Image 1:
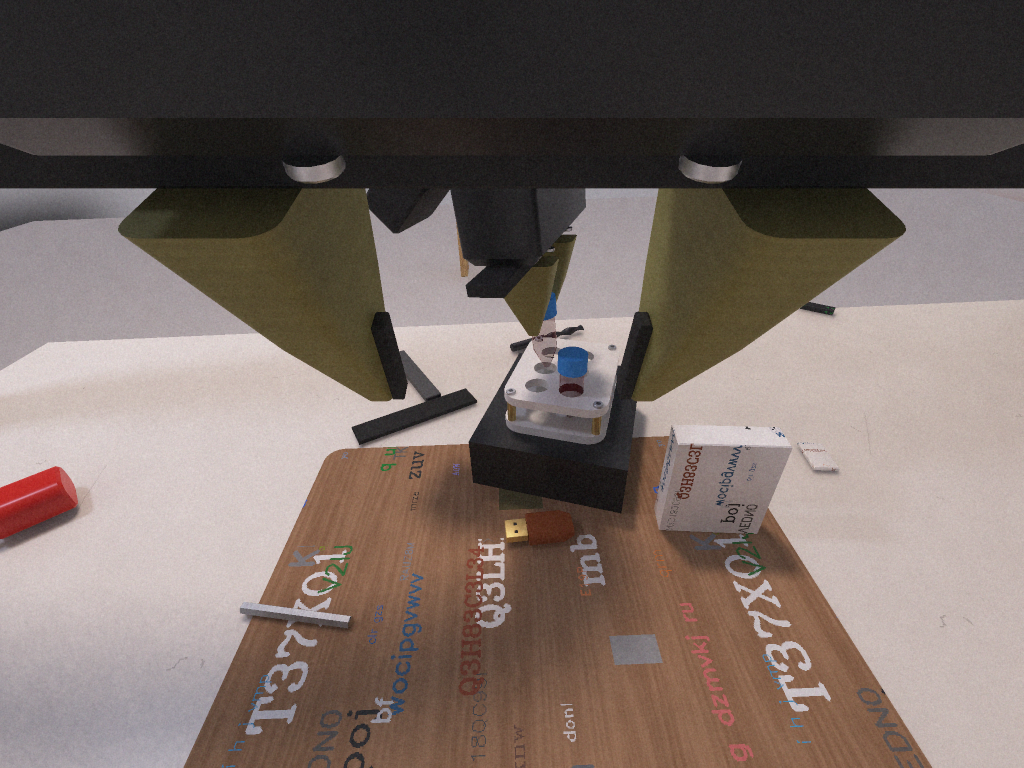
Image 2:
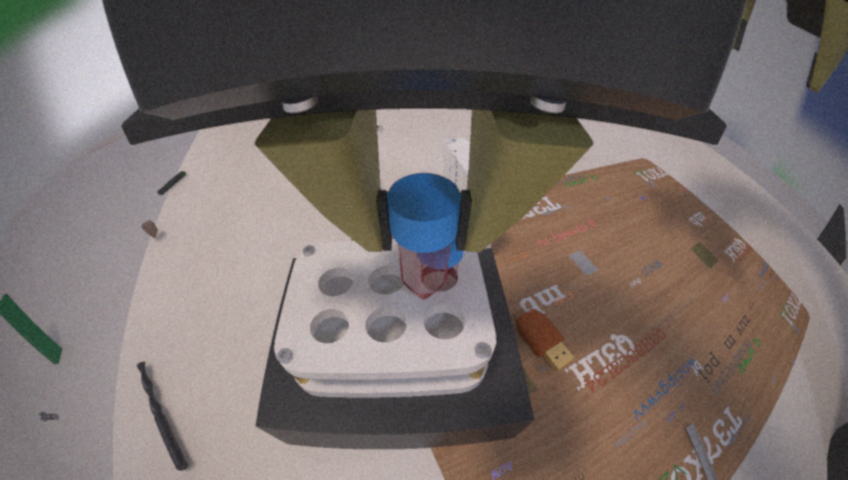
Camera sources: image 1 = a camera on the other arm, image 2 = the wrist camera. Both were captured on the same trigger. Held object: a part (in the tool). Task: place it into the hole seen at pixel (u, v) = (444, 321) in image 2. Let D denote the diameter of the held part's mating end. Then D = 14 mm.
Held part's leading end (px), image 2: [423, 295]

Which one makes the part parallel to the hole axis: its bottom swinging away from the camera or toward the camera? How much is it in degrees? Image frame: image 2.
Toward, 6 degrees

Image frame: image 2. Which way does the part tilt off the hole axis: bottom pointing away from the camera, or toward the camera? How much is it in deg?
Away, 6 degrees
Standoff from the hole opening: 10 mm
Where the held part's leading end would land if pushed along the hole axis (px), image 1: [546, 380]

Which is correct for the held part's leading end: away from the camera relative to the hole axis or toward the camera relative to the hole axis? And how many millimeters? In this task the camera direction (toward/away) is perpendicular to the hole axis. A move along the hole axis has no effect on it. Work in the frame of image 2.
Away, 4 mm
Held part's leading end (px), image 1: [547, 365]
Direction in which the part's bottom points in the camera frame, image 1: [0.13, 0.84, 0.53]
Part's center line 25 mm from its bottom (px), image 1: [543, 327]
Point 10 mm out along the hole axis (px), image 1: [537, 371]
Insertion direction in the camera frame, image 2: [0.02, 0.72, 0.69]
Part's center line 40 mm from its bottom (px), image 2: [423, 206]
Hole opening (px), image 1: [537, 385]

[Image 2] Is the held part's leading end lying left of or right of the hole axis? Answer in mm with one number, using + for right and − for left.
-7

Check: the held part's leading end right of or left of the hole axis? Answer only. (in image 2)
Left
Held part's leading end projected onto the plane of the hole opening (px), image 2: [424, 312]
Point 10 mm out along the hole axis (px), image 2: [445, 305]

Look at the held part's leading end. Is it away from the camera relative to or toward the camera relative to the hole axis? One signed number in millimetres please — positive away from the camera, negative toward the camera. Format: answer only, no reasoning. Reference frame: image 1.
6

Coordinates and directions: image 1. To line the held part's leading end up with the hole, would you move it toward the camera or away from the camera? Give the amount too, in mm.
Toward, 6 mm
